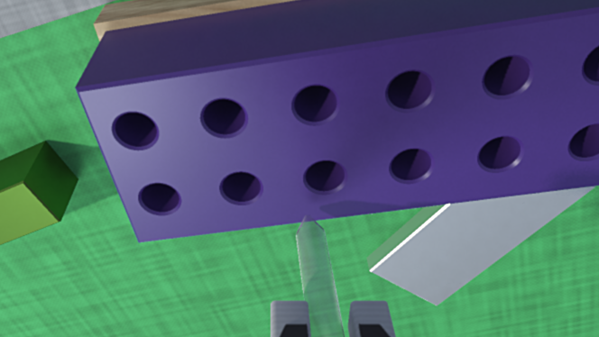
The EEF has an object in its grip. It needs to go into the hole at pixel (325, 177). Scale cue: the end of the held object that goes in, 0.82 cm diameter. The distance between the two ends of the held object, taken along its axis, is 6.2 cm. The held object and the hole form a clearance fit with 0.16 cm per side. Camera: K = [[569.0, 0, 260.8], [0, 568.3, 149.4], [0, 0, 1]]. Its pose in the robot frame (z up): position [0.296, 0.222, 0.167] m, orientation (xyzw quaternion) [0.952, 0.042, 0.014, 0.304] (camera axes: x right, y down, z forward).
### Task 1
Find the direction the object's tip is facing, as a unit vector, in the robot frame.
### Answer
[-0.04, -0.02, -1.00]

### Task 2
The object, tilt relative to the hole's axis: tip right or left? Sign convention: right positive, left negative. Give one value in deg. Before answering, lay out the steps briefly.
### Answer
Tip at (307, 217)
30 mm back along its center line: (320, 297)
If it were straight, that would be at (315, 299)
The difference has a component of 4.9 px right
At about 4.05 px/mm, that's 4.9 / 4.05 = 1.2 mm
Its tail end leans asin(1.2 / 30) = 2° that way, so its tip points left
Answer: -2

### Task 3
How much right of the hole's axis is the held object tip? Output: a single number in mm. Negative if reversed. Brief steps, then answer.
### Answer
Tip at (307, 217), hole at (325, 177)
Gap along the axis ≈ 5.0 mm
Pushed straight in, it lands at (306, 206)
Its miss has a component of 21.9 px left
Scale that way ≈ 3.44 px/mm
Offset = 21.9 / 3.44 = 6.4 mm
Answer: -6.4

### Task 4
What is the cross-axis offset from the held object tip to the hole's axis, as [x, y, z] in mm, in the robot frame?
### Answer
[3.8, 11.1, 0.0]

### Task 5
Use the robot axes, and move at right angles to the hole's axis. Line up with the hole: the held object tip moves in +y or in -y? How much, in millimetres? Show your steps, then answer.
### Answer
Move right ≈ 6.4 mm, along [0.97, 0.24, 0.00]
Move away from the camera ≈ -9.9 mm, along [0.24, -0.97, 0.00]
y: 6.4 × 0.24 + -9.9 × -0.97 = 11.1 mm
Answer: +y, 11.1 mm

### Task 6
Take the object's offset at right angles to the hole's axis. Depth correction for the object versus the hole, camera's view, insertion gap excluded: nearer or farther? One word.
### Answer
nearer

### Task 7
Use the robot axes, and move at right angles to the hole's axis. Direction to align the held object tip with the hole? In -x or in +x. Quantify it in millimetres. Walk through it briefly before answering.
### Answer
Move right ≈ 6.4 mm, along [0.97, 0.24, 0.00]
Move away from the camera ≈ -9.9 mm, along [0.24, -0.97, 0.00]
x: 6.4 × 0.97 + -9.9 × 0.24 = 3.8 mm
Answer: +x, 3.8 mm

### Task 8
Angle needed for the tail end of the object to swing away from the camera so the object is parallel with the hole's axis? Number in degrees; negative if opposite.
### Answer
1
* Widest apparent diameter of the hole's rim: 39 px
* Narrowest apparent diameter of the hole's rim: 31 px
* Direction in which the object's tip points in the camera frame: [-0.04, -0.56, 0.83]
